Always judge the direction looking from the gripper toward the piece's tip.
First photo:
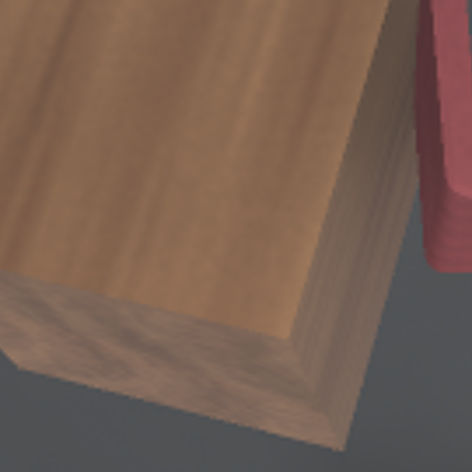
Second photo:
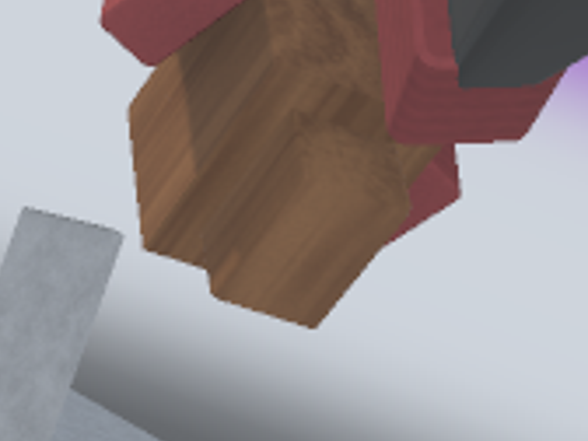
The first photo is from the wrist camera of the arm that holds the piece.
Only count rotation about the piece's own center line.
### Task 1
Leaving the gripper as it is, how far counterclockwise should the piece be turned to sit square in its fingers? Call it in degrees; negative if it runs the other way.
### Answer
+19
